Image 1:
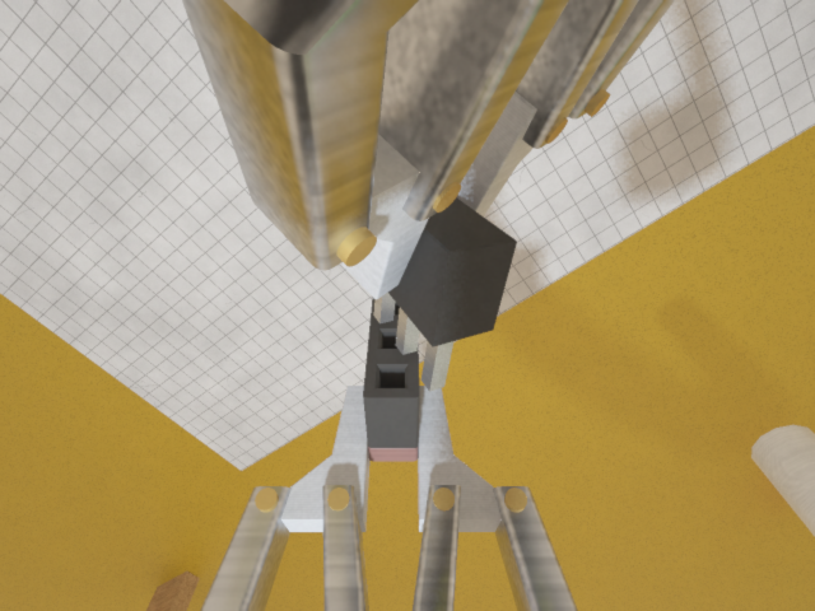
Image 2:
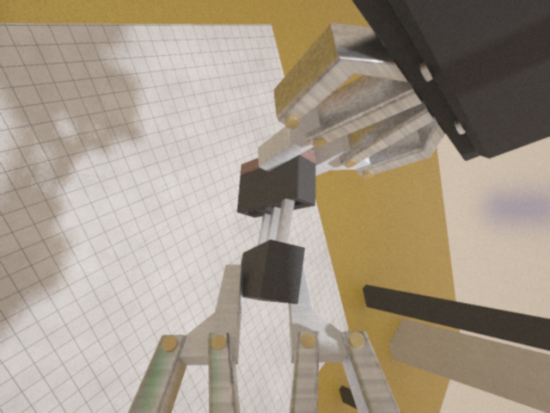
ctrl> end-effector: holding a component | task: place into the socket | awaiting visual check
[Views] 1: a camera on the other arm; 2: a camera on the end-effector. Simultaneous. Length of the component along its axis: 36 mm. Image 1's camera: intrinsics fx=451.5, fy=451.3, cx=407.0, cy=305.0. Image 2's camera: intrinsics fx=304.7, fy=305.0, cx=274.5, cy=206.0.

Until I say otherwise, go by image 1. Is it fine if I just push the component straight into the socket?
No. Tilt the component's rear end 6° left and 3° closer to the camera, pivoting on its leading end. Turn it 28° clockwise, as seen from its rear end. Move the component 2.9 mm left and 4.9 mm farther from the camera. Then slide it straight in.
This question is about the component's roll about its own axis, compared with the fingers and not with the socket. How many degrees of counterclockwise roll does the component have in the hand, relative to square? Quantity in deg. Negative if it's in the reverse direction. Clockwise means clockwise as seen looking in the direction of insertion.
-20
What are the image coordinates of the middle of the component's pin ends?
(406, 348)
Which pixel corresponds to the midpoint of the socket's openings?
(393, 338)
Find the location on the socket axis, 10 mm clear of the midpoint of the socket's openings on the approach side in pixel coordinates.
(392, 305)
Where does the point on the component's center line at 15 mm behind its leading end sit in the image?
(413, 293)
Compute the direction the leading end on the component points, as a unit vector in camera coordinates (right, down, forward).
[-0.10, 0.81, 0.58]
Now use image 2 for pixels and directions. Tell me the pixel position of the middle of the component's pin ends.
(277, 209)
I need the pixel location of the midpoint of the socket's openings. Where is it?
(273, 209)
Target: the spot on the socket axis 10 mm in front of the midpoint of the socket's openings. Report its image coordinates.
(272, 232)
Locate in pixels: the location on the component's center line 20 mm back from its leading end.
(269, 257)
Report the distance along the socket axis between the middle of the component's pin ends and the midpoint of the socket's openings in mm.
1.5 mm
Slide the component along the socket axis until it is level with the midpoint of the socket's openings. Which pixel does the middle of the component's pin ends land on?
(277, 205)
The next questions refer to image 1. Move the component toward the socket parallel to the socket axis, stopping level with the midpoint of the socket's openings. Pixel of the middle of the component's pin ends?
(406, 352)
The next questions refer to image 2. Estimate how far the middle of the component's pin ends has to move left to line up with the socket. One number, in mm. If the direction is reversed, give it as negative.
1.4
